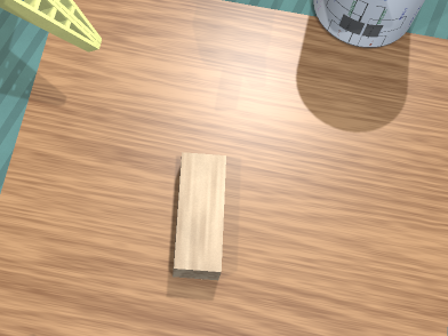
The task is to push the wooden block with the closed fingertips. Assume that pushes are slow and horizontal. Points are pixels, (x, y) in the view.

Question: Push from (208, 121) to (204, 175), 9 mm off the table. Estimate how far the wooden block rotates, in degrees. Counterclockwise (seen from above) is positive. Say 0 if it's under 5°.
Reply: 0
